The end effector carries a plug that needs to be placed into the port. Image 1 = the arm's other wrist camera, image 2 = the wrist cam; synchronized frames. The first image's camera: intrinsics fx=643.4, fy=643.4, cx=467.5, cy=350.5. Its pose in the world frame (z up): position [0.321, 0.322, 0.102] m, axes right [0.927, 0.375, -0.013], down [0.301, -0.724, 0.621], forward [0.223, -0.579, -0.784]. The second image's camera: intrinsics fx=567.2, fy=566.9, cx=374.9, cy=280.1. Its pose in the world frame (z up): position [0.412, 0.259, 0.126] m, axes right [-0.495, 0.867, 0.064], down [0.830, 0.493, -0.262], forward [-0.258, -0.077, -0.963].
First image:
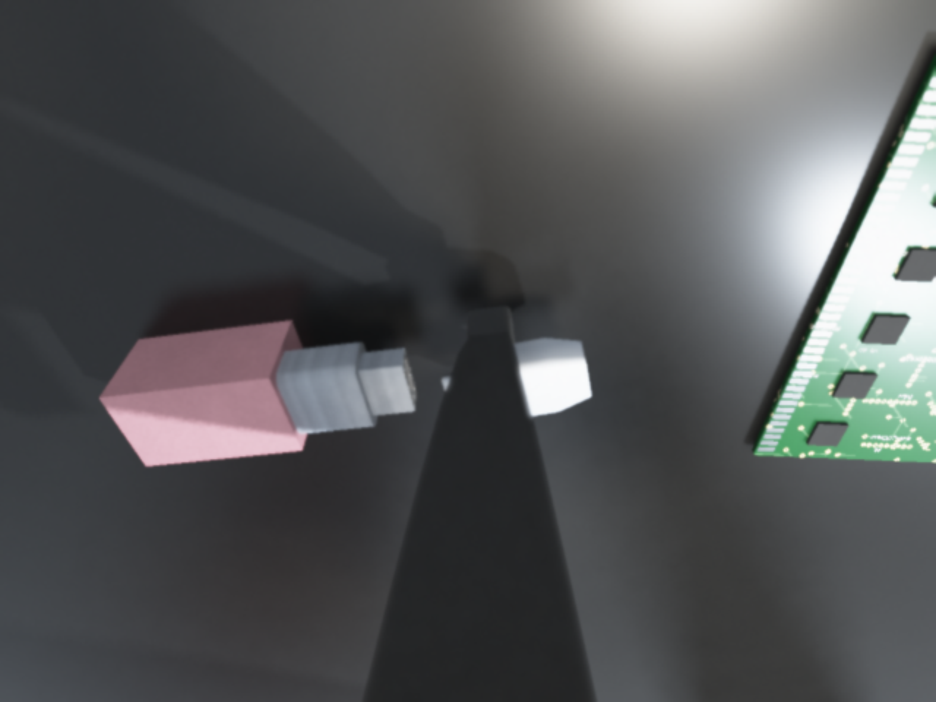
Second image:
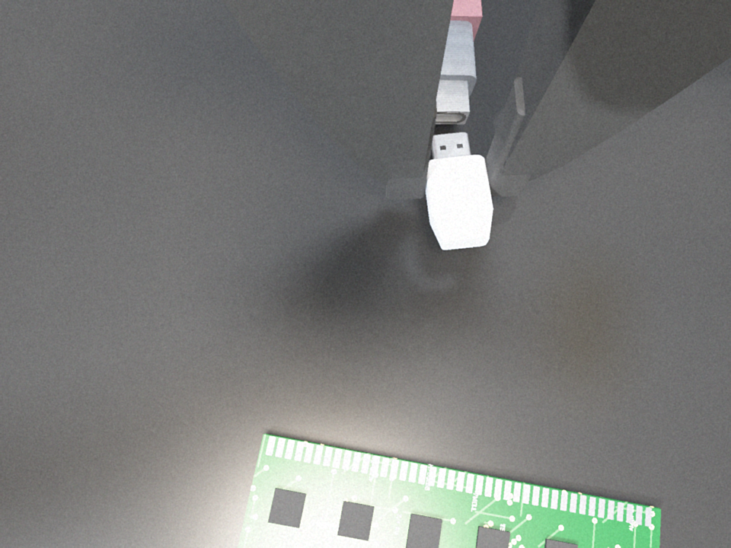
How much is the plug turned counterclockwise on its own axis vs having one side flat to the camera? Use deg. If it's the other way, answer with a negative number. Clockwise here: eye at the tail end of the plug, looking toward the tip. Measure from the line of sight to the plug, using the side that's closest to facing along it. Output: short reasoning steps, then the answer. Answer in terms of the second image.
Across its tip, its midline runs from (430, 137) to (467, 134)
Square to the camera, that would run from (430, 139) to (467, 132)
So it's rolled about 10° clockwise
Answer: -10

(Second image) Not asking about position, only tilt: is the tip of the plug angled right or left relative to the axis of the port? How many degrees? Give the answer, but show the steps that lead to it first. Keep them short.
Tip at (448, 135)
20 mm back along its center line: (461, 221)
If it were straight, that would be at (453, 221)
The difference has a component of 7.8 px right
At about 4.83 px/mm, that's 7.8 / 4.83 = 1.6 mm
Its tail end leans asin(1.6 / 20) = 5° that way, so its tip points left
Answer: 5° left

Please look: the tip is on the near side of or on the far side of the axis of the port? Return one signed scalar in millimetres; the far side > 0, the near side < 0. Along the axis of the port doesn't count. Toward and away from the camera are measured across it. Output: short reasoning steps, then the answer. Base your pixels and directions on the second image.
The second image: tip at (448, 135), port at (443, 117)
The first image: tip at (447, 392), port at (409, 380)
Let g be the gap along the axis, d the offset away from the second image's camera, and s the offset to the right in the second image
s ≈ 1.0 mm
In the second image it looks 4.0 mm out along the axis: 0.86 g + 0.51 d = 4.0
In the first image it looks 3.0 mm across the axis (down is positive): -0.79 d - 0.61 s = 3.0
Solving: g = 7.4 mm, d = -4.6 mm
Answer: -4.6

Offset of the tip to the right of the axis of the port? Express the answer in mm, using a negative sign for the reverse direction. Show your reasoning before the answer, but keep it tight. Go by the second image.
Tip at (448, 135), port at (443, 117)
Gap along the axis ≈ 7.4 mm
Pushed straight in, it lands at (446, 106)
Its miss has a component of 4.4 px right
Scale that way ≈ 4.47 px/mm
Offset = 4.4 / 4.47 = 1.0 mm
Answer: 1.0

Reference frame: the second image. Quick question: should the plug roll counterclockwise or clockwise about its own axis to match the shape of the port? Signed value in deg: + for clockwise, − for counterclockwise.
5
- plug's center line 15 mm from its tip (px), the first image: (529, 378)
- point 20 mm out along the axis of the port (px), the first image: (516, 368)
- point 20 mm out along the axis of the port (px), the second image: (447, 198)
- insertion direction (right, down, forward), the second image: [-0.02, -0.97, 0.26]
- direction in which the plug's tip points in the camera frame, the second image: [-0.10, -0.96, 0.26]
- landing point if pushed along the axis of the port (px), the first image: (407, 397)
